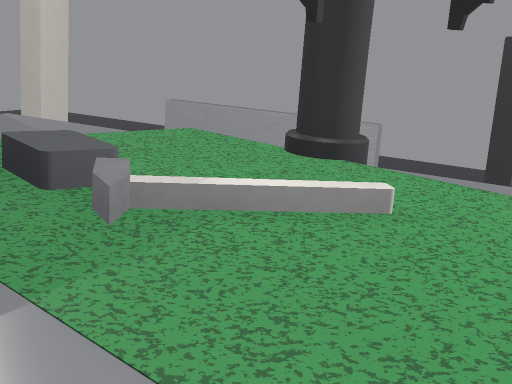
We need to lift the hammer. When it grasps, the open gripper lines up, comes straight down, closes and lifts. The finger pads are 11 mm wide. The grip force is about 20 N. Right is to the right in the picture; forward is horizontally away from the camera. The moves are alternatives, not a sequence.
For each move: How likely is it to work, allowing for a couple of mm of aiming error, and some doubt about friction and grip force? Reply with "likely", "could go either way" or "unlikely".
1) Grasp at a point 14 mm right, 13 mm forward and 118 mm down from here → unlikely
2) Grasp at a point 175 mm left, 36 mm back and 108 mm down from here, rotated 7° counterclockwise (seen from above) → likely
